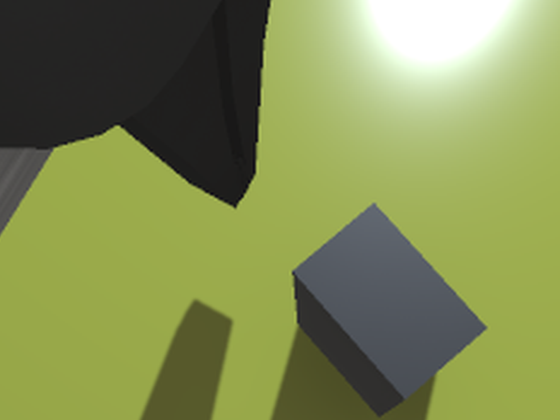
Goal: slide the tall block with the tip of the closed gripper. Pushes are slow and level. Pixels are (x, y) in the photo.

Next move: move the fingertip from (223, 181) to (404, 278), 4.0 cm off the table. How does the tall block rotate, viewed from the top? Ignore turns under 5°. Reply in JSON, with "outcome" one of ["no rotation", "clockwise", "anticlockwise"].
{"outcome": "clockwise"}
